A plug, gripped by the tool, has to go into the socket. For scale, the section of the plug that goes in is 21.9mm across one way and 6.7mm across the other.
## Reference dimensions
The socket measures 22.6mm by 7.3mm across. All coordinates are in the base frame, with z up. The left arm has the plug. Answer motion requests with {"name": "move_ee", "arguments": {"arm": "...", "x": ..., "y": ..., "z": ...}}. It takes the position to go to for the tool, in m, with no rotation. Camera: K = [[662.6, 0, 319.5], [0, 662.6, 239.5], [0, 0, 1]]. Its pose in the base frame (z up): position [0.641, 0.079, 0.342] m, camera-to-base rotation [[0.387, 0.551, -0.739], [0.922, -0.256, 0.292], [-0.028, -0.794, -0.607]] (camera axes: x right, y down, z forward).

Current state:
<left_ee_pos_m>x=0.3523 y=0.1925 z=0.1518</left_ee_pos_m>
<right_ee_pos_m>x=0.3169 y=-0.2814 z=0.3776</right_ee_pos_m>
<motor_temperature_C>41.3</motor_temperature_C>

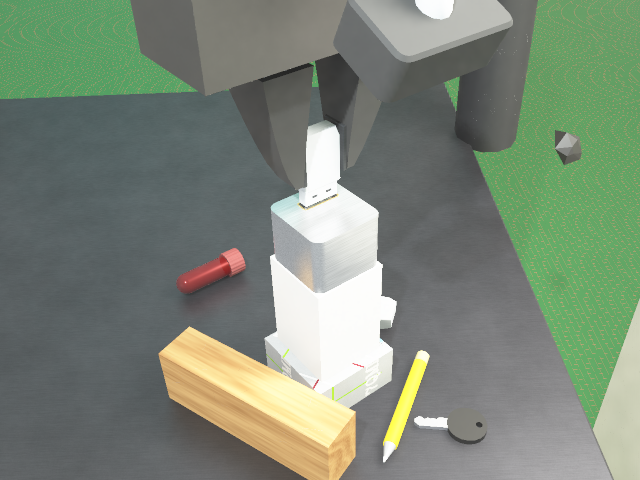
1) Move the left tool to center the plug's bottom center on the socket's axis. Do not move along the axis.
{"name": "move_ee", "arguments": {"arm": "left", "x": 0.3520, "y": 0.1924, "z": 0.1518}}
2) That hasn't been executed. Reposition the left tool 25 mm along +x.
{"name": "move_ee", "arguments": {"arm": "left", "x": 0.3773, "y": 0.1925, "z": 0.1518}}
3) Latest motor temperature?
41.3 C
